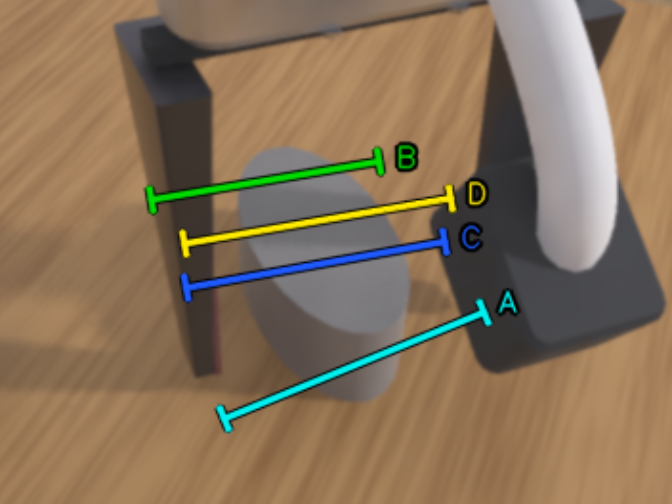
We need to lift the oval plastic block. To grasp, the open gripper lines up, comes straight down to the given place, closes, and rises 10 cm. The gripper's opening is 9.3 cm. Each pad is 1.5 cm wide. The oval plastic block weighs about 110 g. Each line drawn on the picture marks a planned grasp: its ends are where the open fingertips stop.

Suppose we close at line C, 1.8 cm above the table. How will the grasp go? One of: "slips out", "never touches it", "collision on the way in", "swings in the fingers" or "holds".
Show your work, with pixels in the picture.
Open fingertips: [186, 288] and [444, 241]
Way in: clear.
The fingers overlap it by 1.4 cm from their tips.
Width at the pads: 4.8 cm
Once gripped, the pads press on it head-on.
Weight: about 110 g
Center of mass: [317, 266], 0.1 cm horizontally from the middle of where it's gripped
The pads can hold that.
Answer: holds
